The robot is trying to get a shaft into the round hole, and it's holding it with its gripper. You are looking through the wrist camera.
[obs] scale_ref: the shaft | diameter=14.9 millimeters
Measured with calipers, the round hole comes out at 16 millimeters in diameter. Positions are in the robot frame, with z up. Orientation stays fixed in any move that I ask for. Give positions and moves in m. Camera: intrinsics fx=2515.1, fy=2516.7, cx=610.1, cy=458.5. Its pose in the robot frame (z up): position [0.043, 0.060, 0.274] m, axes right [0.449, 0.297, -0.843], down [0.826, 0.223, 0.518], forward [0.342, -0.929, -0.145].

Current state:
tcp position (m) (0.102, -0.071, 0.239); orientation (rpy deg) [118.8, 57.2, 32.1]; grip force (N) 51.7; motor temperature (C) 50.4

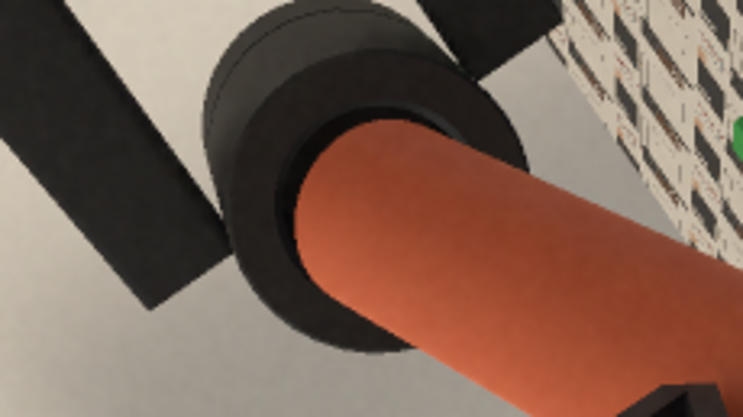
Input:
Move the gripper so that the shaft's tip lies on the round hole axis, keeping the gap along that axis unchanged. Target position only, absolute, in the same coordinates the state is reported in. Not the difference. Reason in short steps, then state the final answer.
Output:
Now at (0.102, -0.071, 0.239)
Move by (0.002, 0.000, 0.000)
x: 0.102 + 0.002 = 0.104
y: -0.071 + 0.000 = -0.071
z: 0.239 + 0.000 = 0.239
So: (0.104, -0.071, 0.239)

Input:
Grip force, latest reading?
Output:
51.7 N

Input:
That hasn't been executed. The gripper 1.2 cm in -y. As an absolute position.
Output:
(0.102, -0.083, 0.239)
